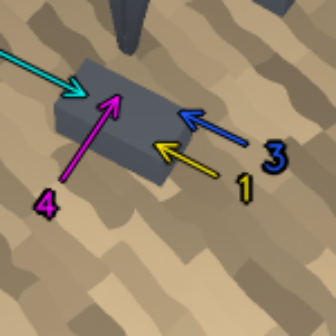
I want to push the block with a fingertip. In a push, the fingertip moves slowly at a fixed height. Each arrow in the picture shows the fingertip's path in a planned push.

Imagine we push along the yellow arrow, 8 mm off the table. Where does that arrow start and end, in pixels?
From [216, 175] to [157, 144]

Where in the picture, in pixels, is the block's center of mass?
[123, 122]

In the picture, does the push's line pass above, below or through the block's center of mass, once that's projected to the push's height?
Through it

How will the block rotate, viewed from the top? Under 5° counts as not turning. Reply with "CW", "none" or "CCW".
none
